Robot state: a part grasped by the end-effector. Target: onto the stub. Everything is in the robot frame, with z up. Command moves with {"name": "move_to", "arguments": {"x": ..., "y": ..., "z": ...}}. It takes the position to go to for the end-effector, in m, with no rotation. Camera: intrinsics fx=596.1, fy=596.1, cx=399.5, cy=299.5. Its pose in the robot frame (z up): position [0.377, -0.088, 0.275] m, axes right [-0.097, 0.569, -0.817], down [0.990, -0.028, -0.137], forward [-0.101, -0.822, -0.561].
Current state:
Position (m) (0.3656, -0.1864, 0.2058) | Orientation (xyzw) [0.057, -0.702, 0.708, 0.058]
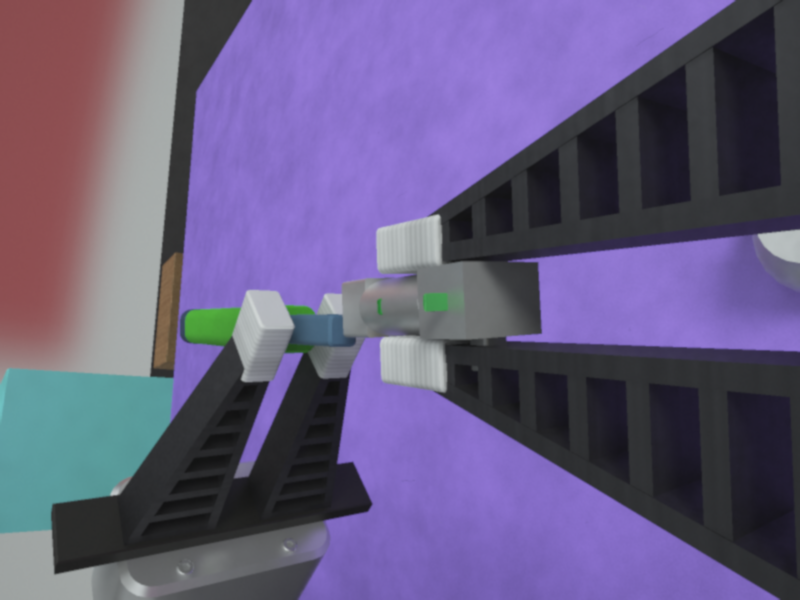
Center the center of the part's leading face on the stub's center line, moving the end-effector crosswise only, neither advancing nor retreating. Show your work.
Now at (0.3656, -0.1864, 0.2058)
Move by (0.0055, 0.0000, 0.0028)
x: 0.3656 + 0.0055 = 0.3711
y: -0.1864 + 0.0000 = -0.1864
z: 0.2058 + 0.0028 = 0.2086
Answer: {"name": "move_to", "arguments": {"x": 0.3711, "y": -0.1864, "z": 0.2086}}
